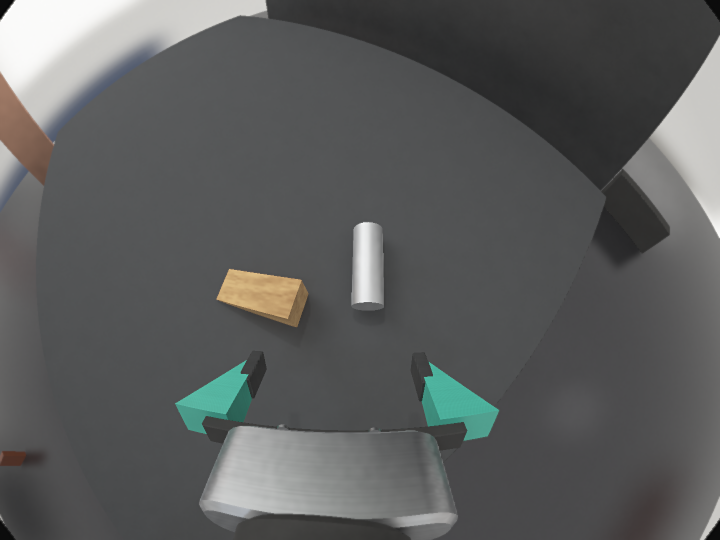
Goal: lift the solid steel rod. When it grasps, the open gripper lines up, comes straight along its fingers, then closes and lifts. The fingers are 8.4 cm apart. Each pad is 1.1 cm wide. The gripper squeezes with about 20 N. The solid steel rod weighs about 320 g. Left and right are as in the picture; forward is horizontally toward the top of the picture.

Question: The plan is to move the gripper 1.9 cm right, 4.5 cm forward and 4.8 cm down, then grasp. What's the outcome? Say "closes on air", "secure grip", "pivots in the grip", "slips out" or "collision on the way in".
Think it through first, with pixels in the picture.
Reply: Open fingertips: (312, 308) and (420, 307)
Their height above the table: 2.5 cm
Way in: clear.
Between the pads: nothing. They close 0.2 cm short of it.
Answer: closes on air

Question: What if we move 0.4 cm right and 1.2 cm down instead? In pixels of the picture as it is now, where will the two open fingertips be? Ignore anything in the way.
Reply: (278, 362) and (414, 362)

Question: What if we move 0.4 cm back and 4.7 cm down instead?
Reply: (284, 370) and (398, 371)

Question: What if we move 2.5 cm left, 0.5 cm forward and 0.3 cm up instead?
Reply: (225, 348) and (367, 353)

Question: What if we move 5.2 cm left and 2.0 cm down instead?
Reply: (206, 355) and (323, 364)

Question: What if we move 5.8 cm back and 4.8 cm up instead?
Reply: (229, 482) and (435, 490)

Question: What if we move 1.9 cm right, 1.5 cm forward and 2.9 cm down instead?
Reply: (306, 342) and (428, 341)

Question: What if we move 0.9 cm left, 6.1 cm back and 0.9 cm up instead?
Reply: (243, 462) and (399, 470)

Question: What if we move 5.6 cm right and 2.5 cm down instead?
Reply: (361, 366) and (480, 359)
